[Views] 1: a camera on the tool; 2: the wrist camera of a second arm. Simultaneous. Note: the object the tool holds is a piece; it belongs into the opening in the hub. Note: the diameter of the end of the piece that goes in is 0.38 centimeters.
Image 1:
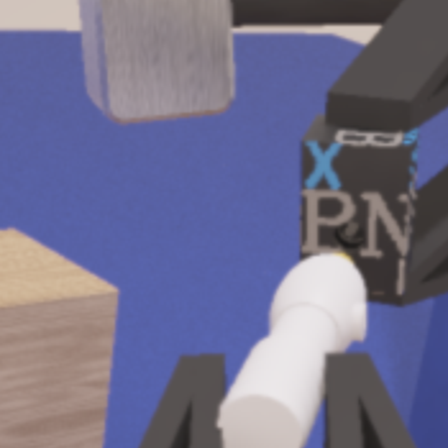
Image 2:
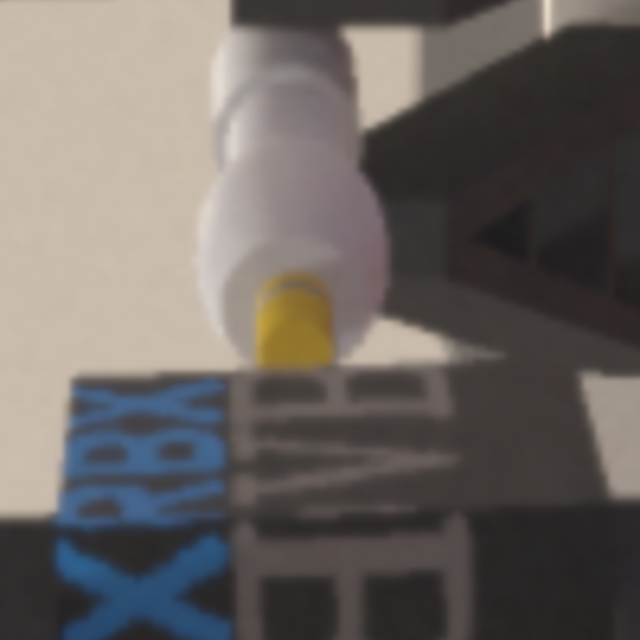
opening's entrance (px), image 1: (349, 236)
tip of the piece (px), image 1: (338, 267)
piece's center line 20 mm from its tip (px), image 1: (309, 327)
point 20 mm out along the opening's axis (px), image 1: (330, 285)
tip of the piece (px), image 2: (296, 356)
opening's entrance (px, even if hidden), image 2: (385, 516)
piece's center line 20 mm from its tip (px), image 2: (290, 216)
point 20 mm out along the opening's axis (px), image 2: (367, 353)
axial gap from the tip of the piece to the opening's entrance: 23.2 mm
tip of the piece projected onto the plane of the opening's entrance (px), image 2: (306, 544)
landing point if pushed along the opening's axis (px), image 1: (358, 213)
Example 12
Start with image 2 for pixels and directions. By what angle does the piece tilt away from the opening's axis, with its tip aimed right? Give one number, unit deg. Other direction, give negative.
0
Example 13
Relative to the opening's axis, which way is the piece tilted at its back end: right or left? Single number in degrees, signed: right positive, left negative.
0
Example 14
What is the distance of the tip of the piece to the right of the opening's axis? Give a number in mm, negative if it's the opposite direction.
-3.4
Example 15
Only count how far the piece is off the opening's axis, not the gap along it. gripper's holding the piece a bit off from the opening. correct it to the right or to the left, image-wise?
to the right
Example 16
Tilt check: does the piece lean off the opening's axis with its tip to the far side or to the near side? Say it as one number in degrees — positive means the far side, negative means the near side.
+2
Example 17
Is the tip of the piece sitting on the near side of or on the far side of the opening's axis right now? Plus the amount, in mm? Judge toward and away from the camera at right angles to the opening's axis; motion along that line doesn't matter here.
1.0 mm to the far side
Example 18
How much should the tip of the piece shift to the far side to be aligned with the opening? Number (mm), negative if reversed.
-1.0
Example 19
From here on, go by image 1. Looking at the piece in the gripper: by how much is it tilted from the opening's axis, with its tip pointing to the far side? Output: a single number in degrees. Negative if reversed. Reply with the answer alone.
-1
